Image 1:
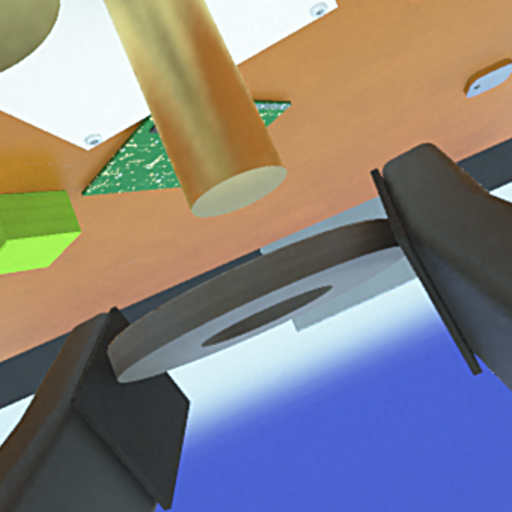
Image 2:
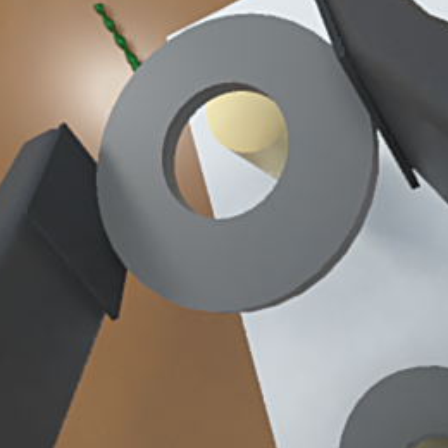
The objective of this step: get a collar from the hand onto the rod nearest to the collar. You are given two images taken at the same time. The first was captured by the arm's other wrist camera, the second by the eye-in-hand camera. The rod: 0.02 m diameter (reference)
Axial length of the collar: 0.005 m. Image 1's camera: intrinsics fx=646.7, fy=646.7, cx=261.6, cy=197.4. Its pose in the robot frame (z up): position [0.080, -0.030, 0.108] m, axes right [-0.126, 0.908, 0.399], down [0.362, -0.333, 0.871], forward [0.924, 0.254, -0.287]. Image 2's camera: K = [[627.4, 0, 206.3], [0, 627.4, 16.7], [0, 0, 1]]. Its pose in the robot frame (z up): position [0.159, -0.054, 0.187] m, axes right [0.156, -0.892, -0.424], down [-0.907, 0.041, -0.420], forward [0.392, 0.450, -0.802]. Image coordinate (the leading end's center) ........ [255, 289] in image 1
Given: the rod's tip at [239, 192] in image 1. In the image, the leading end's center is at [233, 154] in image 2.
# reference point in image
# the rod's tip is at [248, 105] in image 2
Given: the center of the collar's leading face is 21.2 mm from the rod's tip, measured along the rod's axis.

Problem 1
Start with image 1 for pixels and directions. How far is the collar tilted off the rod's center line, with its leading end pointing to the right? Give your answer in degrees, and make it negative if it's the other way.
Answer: 0

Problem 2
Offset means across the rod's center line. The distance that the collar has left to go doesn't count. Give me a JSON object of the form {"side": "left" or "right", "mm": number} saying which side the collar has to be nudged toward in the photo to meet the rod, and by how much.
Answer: {"side": "right", "mm": 4.3}

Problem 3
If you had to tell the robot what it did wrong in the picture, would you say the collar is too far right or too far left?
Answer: I'd say it's too far left.

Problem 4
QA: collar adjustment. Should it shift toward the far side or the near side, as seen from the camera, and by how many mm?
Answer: Far side, 16.5 mm

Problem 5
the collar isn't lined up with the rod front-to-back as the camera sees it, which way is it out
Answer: forward, toward the camera
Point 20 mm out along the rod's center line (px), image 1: [282, 287]
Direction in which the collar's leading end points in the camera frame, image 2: [0.43, 0.44, 0.79]
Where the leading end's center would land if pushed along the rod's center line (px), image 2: [275, 181]
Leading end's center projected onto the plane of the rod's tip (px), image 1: [205, 174]

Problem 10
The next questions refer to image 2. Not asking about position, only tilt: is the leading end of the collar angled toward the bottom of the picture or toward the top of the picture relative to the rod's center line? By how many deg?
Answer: Down, 1°

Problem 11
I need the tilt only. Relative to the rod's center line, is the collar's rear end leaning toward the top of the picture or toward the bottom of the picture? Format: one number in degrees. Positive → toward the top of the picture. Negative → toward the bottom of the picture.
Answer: 1
